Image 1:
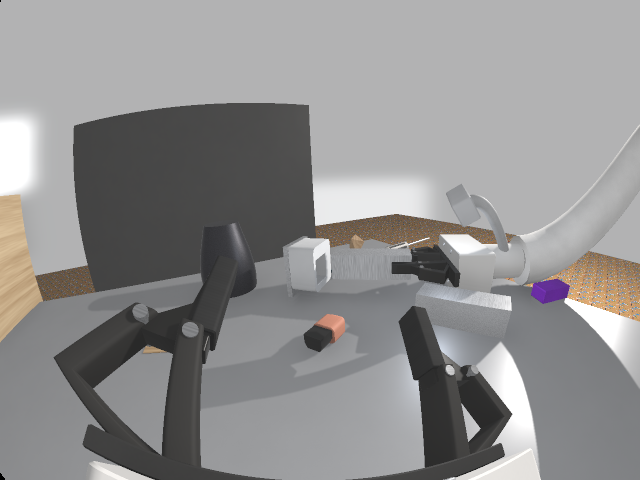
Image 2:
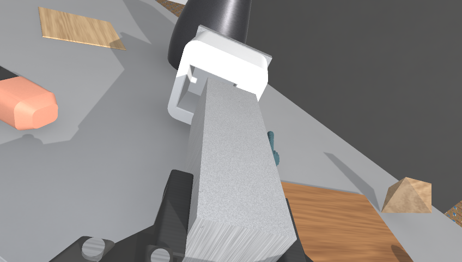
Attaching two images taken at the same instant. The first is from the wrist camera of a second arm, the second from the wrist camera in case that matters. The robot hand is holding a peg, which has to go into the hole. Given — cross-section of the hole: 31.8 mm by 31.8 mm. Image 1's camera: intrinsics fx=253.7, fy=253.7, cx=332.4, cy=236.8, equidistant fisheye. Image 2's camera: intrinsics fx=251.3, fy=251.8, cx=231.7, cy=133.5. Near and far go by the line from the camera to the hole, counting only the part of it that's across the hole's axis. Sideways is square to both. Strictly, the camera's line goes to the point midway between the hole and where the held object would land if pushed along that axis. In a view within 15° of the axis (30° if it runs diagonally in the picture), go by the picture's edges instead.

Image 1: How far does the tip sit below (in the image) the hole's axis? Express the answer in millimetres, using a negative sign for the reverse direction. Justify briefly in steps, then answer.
Tip at (333, 263), hole at (321, 268)
Gap along the axis ≈ 12.1 mm
Pushed straight in, it lands at (325, 262)
Its miss has a component of 6.3 px toward the top of the picture
Scale that way ≈ 0.78 px/mm
Offset = 6.3 / 0.78 = 8.1 mm
=> -8.1
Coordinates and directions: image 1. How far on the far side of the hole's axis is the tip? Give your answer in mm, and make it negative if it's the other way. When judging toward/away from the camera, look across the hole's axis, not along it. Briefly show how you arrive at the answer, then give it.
Image 1: tip at (333, 263), hole at (321, 268)
Image 2: tip at (223, 107), hole at (205, 96)
Let g be the gap along the axis, d the offset away from image 1's camera, and s the offset downward in image 1
s ≈ -8.1 mm
In image 1 it looks 15.3 mm out along the axis: 0.93 g + 0.37 d + 0.01 s = 15.3
In image 2 it looks 12.7 mm across the axis (right is positive): 0.96 d - 0.28 s = 12.7
Solving: g = 12.2 mm, d = 10.9 mm
=> +10.9
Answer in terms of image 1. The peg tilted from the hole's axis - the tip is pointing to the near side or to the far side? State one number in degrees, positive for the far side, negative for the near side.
-9
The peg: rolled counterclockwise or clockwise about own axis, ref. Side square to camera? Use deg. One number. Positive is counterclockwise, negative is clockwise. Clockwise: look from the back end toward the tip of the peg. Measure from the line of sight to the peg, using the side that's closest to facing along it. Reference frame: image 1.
+19
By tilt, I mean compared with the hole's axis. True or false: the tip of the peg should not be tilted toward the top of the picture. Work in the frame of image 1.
False
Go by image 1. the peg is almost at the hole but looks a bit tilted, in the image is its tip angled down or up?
its tip is angled down.
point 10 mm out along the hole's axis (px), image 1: (328, 269)
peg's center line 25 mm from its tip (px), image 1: (353, 263)
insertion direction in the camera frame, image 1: [-0.94, -0.03, 0.33]
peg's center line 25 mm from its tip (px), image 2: (223, 129)
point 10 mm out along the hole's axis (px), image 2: (202, 102)
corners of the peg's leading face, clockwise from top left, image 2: (207, 76), (255, 94), (236, 133), (191, 119)
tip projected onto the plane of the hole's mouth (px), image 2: (225, 99)
